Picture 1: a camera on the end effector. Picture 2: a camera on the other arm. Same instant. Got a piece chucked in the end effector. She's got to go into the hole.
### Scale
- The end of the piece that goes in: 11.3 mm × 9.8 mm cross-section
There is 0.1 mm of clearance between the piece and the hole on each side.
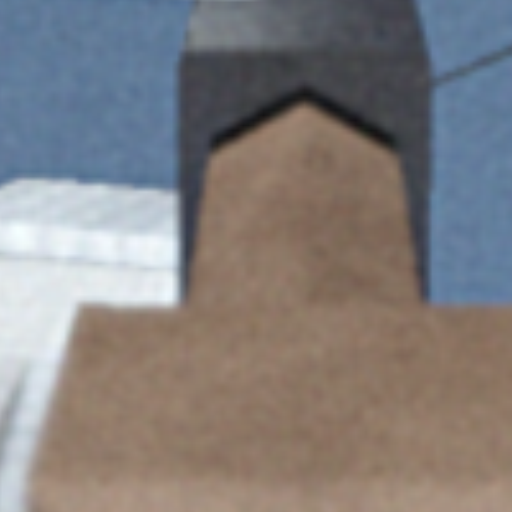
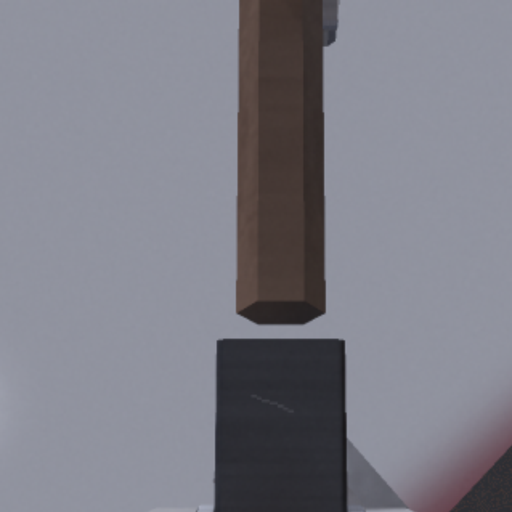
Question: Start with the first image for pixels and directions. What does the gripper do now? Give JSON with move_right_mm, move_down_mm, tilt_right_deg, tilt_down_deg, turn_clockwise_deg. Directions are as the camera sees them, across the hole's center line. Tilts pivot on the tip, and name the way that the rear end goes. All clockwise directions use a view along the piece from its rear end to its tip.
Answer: {"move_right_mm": 0.0, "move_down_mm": 0.0, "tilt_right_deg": 0, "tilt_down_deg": 0, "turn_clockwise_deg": 0}

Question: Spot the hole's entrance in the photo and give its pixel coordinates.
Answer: [304, 189]

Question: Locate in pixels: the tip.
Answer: [304, 210]

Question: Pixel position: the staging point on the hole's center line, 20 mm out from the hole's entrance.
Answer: [303, 276]

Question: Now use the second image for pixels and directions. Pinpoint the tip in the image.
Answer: [280, 313]

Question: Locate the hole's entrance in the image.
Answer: [280, 355]

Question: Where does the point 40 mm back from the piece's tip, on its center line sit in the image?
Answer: [280, 27]

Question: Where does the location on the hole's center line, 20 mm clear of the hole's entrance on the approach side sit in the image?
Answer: [280, 204]

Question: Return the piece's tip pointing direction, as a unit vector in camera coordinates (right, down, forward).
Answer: [0.00, 0.98, -0.19]

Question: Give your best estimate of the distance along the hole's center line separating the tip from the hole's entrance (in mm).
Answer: 5 mm

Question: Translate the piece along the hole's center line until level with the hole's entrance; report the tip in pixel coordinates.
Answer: [280, 355]

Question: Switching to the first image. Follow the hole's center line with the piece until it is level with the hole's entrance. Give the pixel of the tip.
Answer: [304, 189]

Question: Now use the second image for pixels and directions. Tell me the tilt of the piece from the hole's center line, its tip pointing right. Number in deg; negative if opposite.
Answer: 0
